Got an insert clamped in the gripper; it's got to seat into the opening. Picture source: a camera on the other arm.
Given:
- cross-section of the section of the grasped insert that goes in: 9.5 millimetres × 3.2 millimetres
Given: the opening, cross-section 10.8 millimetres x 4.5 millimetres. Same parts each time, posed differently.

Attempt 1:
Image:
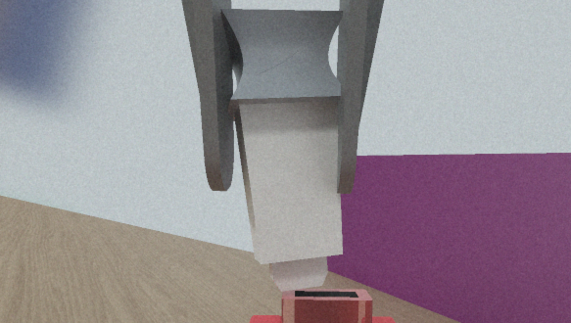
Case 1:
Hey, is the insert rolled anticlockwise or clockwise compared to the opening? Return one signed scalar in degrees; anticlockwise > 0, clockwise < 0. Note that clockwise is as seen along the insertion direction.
13
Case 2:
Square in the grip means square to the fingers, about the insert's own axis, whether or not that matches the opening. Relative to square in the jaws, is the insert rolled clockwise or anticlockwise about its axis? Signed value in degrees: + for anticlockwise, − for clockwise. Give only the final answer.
13
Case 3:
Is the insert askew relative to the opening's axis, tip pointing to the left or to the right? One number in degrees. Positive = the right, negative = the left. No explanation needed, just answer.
6
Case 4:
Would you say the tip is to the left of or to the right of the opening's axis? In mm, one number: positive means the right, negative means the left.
-4.5
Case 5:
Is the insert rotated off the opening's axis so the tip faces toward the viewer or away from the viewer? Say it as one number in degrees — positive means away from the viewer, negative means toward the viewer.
0
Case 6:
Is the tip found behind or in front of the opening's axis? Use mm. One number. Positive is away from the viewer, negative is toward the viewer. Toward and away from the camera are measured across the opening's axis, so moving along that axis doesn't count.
-0.1

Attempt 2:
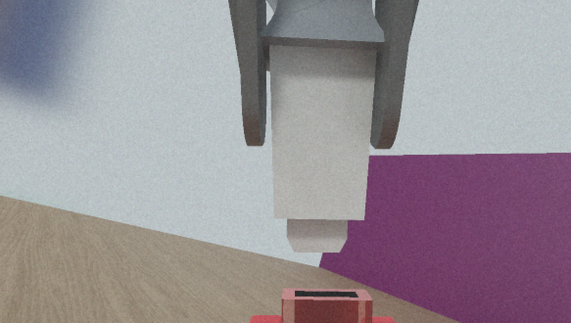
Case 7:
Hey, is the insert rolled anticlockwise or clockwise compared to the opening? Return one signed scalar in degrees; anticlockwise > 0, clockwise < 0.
3
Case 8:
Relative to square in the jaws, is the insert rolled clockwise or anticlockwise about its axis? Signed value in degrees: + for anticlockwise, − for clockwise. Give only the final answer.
3
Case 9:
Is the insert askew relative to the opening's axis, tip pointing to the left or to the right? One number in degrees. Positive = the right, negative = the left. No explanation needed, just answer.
0
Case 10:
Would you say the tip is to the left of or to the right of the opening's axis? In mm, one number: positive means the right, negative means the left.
-1.8
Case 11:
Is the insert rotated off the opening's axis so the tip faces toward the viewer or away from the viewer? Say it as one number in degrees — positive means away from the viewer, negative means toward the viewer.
0
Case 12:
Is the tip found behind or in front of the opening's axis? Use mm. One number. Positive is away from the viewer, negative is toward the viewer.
-4.5

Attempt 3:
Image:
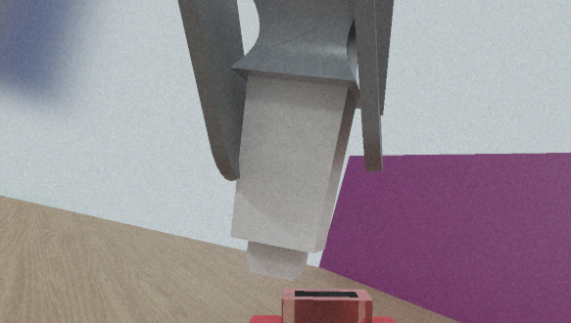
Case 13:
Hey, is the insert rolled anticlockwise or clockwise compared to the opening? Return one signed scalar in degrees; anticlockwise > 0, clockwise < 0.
-15
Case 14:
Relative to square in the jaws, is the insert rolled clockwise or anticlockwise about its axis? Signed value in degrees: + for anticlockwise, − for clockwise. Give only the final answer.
-2
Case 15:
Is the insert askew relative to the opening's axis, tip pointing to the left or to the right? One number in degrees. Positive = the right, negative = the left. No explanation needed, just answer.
-9
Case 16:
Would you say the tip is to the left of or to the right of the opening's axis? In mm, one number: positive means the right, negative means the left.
-8.9
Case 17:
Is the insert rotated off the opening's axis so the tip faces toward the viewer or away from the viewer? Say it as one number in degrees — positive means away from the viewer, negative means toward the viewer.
0
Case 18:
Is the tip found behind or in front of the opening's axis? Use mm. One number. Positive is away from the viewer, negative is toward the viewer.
-3.1

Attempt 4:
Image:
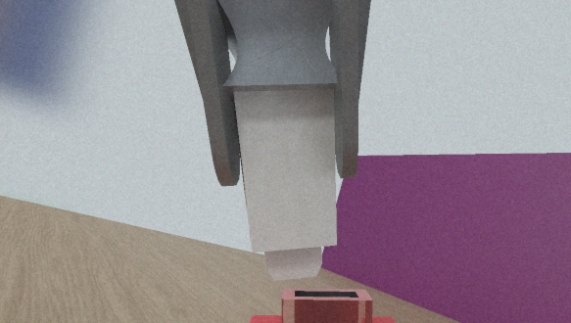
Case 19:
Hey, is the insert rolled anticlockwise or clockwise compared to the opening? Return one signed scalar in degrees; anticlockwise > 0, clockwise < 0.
8
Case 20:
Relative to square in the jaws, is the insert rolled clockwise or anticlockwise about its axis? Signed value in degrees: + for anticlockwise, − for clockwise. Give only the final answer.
8
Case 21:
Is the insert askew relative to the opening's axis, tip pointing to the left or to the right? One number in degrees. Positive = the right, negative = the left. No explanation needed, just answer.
5
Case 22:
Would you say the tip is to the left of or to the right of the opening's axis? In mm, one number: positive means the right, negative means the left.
-5.5
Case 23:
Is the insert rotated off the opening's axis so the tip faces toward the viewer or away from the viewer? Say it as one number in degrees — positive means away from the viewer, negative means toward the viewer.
0
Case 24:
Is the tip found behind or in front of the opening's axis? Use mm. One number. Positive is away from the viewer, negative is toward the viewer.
-0.4

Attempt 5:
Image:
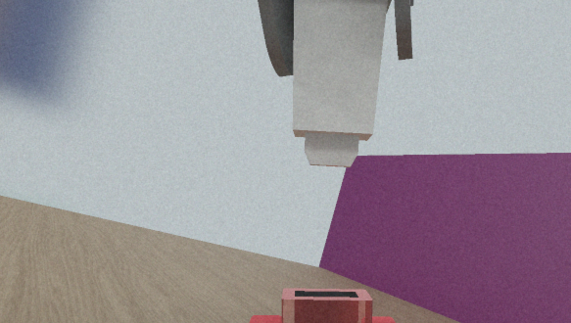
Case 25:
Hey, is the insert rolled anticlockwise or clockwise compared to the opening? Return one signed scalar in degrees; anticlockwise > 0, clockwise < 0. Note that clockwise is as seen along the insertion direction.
-2
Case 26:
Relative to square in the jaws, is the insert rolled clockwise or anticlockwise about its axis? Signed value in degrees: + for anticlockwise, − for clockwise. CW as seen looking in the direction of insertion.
14
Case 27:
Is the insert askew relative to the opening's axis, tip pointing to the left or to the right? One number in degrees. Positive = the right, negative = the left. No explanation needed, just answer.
-2
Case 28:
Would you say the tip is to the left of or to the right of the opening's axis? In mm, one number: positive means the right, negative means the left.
0.2
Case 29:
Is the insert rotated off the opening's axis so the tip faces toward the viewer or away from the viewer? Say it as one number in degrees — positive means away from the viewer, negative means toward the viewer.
0
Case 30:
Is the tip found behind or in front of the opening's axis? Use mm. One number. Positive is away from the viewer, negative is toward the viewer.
5.0

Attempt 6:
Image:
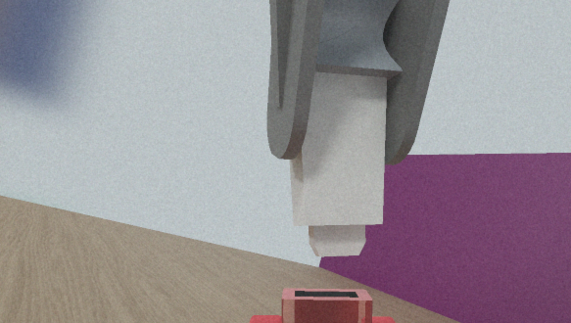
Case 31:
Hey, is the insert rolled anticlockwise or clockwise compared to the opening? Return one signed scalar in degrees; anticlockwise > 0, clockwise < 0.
14
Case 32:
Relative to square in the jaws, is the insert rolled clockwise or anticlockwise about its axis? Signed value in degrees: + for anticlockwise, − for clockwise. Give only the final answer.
-6
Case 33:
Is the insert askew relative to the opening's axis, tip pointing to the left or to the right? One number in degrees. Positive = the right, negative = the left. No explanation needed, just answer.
2
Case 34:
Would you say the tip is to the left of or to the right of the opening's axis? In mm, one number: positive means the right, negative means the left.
1.8
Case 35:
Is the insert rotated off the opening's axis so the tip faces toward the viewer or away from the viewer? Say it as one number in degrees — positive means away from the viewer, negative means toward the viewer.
-4
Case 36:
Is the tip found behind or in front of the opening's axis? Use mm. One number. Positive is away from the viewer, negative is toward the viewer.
2.2
